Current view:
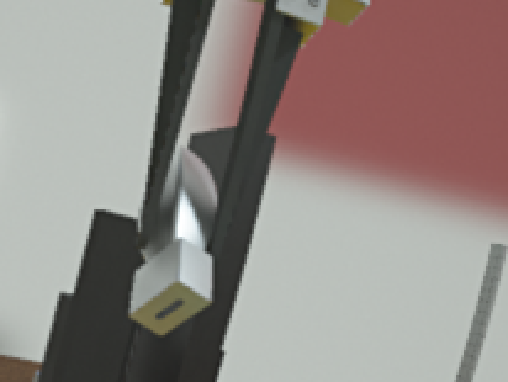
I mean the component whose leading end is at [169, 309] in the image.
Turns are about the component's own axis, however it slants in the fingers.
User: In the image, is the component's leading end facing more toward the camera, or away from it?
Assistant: toward

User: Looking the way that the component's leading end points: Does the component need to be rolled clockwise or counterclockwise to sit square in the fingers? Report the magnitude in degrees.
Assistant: clockwise, 25 degrees

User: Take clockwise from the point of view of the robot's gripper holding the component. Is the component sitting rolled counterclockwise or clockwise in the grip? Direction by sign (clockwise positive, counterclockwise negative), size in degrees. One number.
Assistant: -25
